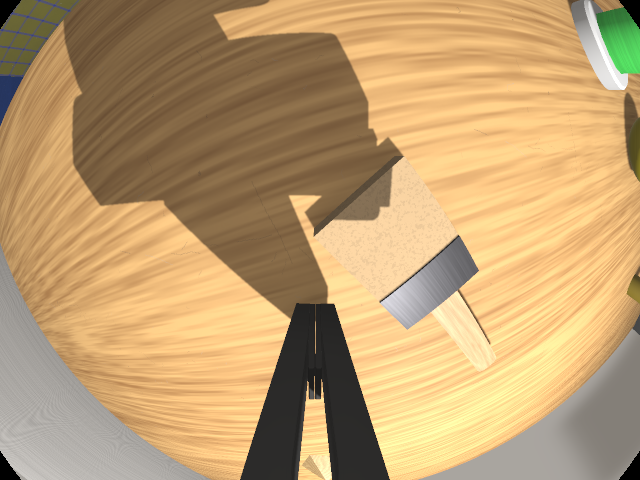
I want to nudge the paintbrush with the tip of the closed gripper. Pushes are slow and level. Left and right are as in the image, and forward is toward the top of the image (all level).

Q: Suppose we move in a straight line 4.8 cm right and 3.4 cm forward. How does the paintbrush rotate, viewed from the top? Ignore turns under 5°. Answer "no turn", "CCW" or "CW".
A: CW
